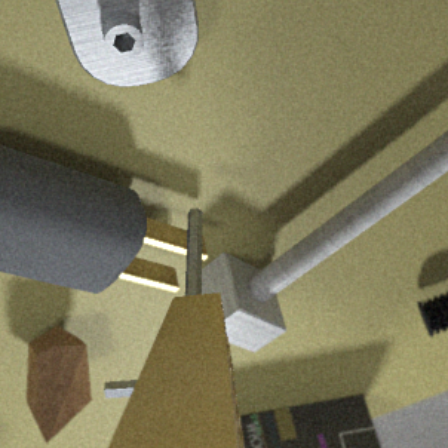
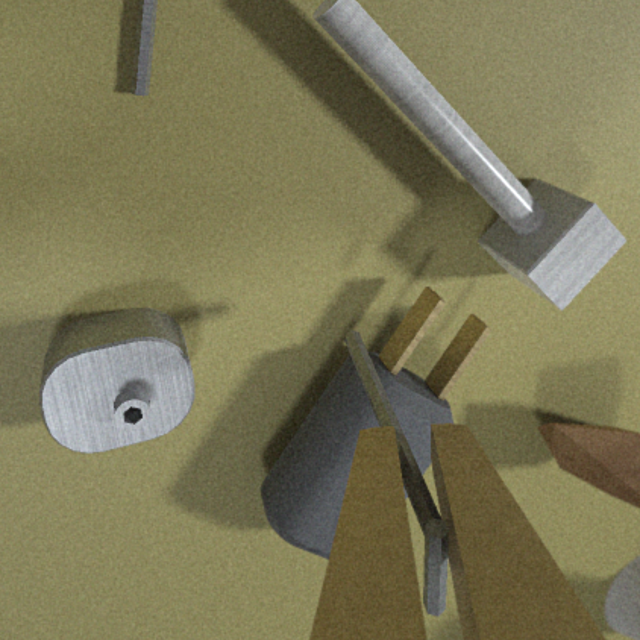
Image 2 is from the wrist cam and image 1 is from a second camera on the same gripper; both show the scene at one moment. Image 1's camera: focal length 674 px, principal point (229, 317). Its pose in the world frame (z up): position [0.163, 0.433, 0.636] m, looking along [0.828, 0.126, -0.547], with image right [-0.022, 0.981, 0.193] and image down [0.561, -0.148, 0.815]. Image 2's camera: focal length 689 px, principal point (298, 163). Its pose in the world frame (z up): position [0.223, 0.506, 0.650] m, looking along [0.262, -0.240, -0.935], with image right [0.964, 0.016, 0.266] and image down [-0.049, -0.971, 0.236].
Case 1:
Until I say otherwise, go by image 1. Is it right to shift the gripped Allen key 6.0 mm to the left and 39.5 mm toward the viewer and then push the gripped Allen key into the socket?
Not yet. Tilt the gripped Allen key's rear end 10 degrees to the right and 5 degrees away from the viewer, pivoting on its tip. Then make that move, and slide it straight in.
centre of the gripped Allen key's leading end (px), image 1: (195, 212)
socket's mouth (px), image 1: (124, 42)
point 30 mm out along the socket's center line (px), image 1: (149, 183)
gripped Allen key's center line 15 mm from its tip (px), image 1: (193, 268)
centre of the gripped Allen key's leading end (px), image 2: (351, 336)
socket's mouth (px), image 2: (132, 415)
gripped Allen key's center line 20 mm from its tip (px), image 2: (386, 418)
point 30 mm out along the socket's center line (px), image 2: (142, 550)
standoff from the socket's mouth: 0.4 mm
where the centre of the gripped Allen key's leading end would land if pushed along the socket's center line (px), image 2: (351, 335)
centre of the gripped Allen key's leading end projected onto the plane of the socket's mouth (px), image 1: (195, 211)
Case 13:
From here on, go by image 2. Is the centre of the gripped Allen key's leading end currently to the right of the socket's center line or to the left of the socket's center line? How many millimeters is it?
39.8 mm right
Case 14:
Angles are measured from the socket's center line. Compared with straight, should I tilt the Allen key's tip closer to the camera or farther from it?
Farther from the camera.
